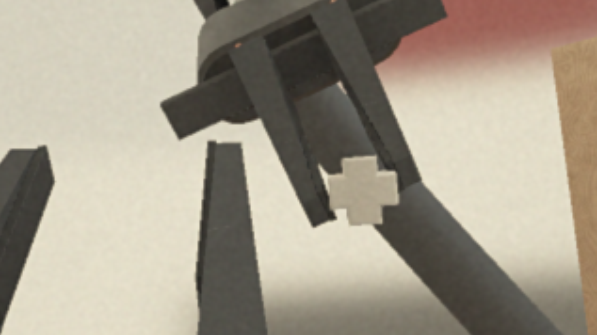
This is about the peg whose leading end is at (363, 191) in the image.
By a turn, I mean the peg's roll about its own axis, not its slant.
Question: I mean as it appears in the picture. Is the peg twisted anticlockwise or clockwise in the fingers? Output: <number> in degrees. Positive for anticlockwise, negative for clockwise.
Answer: -19
